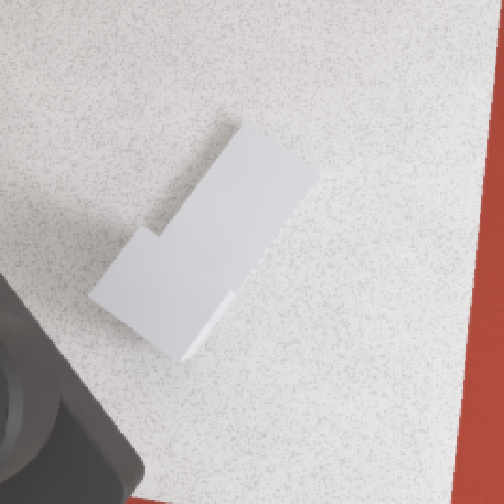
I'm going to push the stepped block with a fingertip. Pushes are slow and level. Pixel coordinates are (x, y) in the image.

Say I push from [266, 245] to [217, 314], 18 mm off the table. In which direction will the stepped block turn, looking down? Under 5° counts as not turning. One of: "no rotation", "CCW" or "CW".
CW
